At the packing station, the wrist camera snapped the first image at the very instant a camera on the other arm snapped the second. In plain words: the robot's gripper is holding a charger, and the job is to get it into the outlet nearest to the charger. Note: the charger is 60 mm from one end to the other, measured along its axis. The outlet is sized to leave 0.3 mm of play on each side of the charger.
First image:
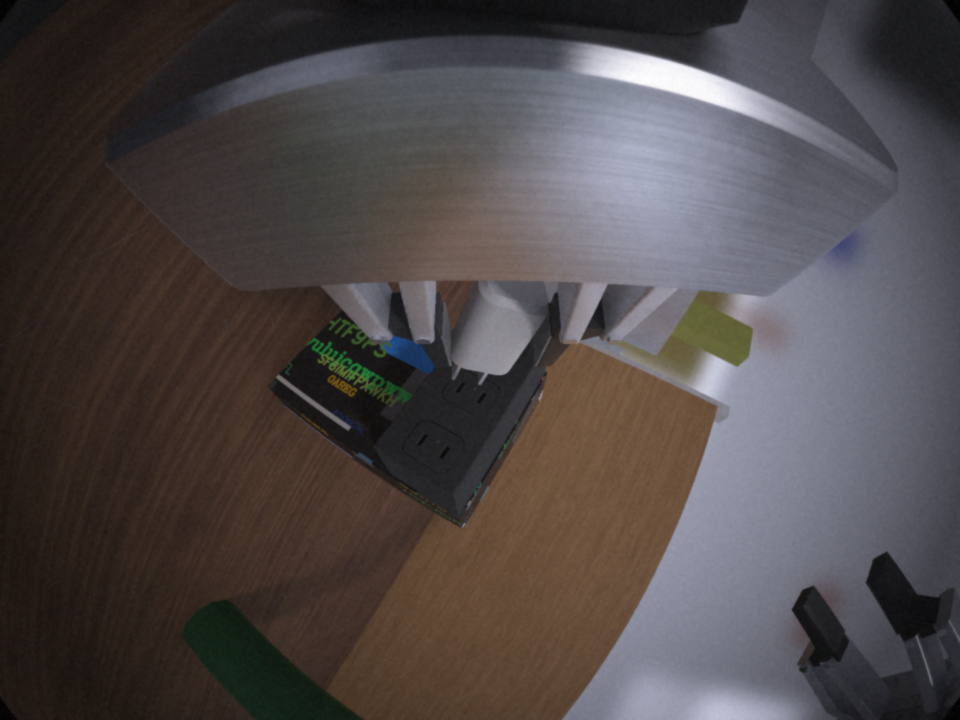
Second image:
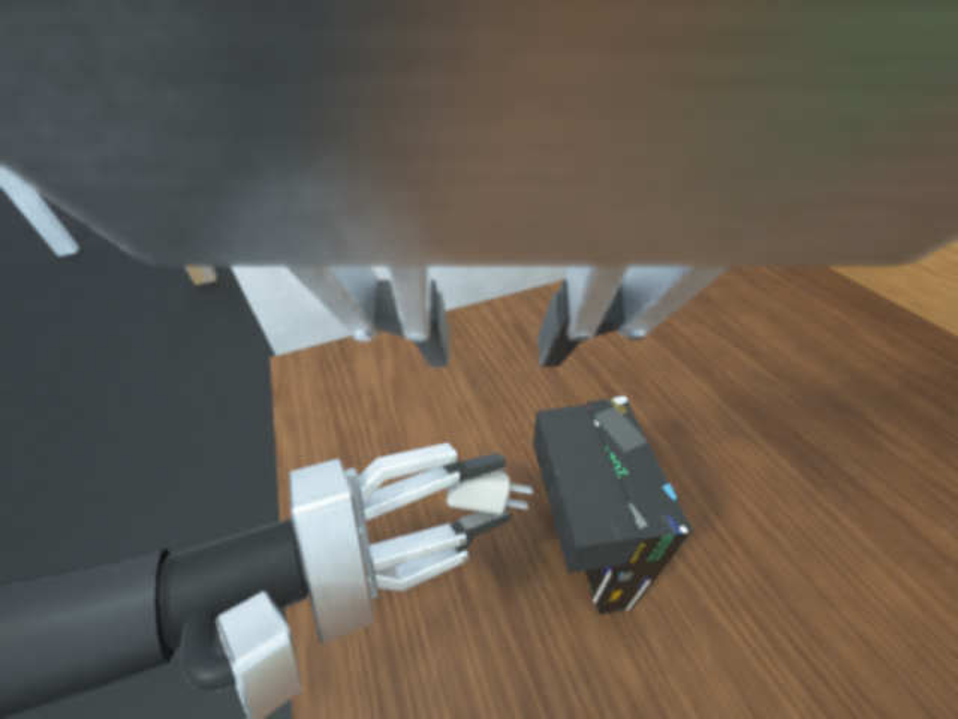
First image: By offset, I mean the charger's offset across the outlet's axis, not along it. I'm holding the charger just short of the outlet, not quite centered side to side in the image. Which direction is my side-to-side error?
Leftward.
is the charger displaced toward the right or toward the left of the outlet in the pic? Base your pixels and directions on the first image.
toward the left
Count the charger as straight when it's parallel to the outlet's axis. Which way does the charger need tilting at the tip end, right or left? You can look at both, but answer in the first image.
Right
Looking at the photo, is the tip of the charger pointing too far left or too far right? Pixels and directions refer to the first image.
It's pointing too far left.
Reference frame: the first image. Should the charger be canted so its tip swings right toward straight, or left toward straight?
Right
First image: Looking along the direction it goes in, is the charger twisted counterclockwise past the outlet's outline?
Yes.
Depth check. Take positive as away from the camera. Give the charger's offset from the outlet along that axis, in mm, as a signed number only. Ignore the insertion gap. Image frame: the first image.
-3
